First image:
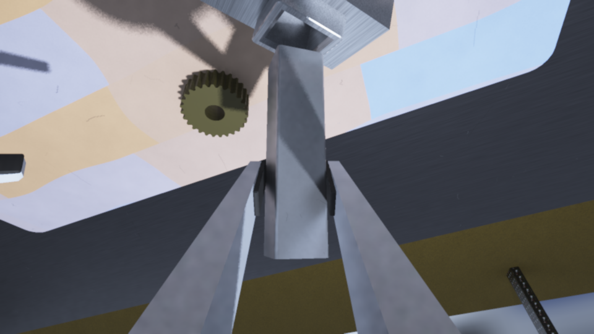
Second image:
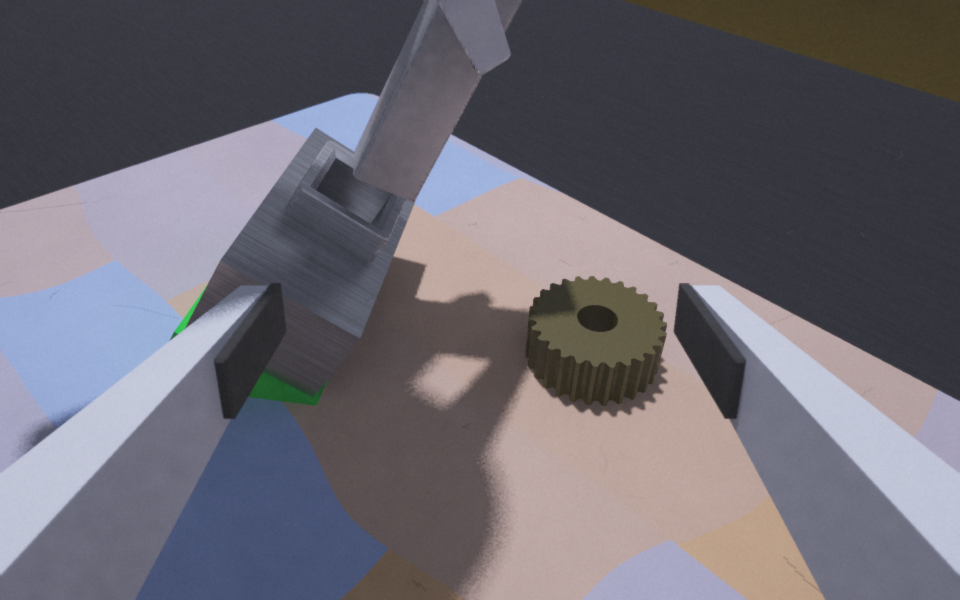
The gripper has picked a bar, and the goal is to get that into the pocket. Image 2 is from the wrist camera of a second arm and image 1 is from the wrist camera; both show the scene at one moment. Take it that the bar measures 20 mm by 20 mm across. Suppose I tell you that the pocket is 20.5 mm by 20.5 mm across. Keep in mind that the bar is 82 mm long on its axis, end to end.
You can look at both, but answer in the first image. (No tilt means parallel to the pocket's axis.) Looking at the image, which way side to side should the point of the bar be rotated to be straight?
Right
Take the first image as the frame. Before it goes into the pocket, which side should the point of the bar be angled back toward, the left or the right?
It should be angled back toward the right.
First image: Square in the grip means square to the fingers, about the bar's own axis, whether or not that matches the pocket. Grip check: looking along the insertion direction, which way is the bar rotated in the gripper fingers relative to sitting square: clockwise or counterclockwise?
Clockwise
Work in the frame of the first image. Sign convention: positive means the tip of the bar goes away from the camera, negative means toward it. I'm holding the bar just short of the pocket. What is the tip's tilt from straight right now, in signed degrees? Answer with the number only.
2
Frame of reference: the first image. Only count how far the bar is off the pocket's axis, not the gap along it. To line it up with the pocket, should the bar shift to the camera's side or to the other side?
the camera's side
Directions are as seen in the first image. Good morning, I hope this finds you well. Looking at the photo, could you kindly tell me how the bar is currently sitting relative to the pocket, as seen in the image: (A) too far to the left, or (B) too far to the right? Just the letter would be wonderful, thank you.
B
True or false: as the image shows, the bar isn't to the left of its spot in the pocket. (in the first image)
True
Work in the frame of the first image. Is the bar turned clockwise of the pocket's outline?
No.
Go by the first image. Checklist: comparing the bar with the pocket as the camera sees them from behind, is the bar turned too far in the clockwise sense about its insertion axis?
No
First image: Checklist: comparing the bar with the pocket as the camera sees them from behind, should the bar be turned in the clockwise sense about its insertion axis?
Yes
